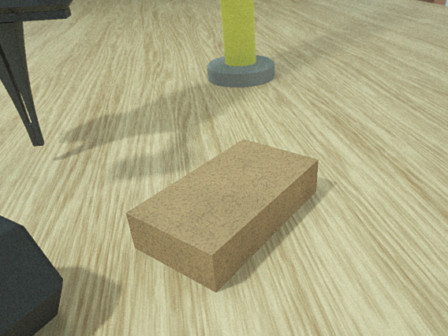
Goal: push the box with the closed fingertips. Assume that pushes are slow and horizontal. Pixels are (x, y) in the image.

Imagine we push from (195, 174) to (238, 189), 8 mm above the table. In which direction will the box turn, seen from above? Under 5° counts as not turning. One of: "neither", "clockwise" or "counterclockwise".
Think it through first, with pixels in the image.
In the image, it goes mostly right.
The center of mass is at (232, 200). Projected to the push's height, it's at (232, 207).
The push's line passes above the center of mass.
Pushing right, above the center of mass, turns it clockwise.
Answer: clockwise
